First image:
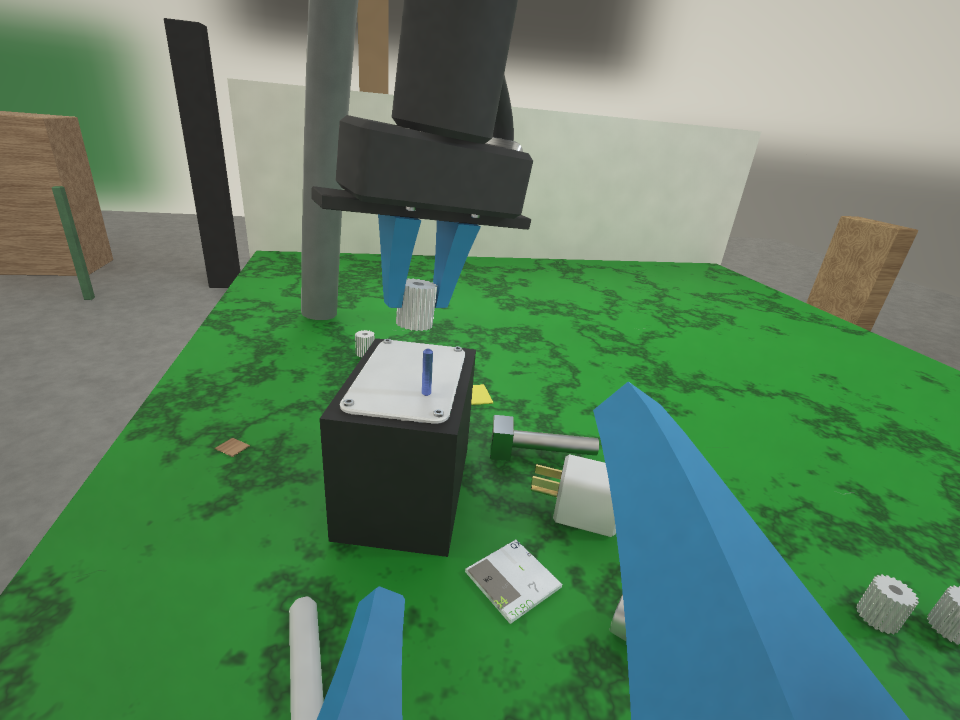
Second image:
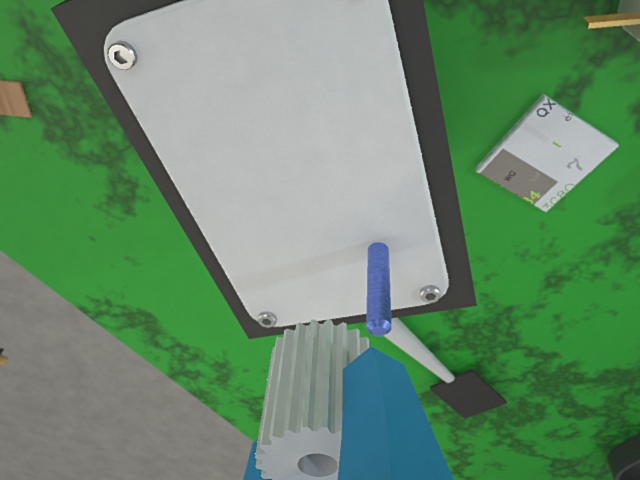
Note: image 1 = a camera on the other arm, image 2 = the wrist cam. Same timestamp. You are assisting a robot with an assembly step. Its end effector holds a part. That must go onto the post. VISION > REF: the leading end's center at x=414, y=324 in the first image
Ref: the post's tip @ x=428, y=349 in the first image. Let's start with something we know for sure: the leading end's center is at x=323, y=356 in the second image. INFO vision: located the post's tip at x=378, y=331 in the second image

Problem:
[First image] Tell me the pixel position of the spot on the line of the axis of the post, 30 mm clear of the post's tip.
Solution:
x=430, y=297

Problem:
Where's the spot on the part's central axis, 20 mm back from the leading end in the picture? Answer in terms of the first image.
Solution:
x=417, y=288

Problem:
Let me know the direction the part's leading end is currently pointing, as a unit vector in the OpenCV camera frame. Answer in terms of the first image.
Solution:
[-0.15, 0.91, 0.38]

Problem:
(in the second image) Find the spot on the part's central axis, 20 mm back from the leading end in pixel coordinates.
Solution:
x=318, y=449

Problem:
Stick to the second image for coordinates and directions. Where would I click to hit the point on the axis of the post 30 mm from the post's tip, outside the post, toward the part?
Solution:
x=380, y=467

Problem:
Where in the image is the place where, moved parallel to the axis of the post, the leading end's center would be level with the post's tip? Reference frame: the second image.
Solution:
x=327, y=315

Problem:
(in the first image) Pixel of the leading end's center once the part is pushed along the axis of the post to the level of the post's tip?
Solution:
x=413, y=342

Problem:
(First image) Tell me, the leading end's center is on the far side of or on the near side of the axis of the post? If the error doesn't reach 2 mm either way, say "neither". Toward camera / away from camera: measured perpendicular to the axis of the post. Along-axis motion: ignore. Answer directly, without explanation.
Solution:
Far side

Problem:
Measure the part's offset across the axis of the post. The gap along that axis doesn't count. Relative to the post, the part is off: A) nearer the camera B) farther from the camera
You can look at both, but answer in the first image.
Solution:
B

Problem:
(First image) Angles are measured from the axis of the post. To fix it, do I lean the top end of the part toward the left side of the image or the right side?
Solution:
Left side

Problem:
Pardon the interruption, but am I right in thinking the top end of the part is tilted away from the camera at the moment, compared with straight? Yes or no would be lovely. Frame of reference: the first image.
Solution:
Yes

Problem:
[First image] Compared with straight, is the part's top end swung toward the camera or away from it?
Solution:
The top end is swung away from the camera.
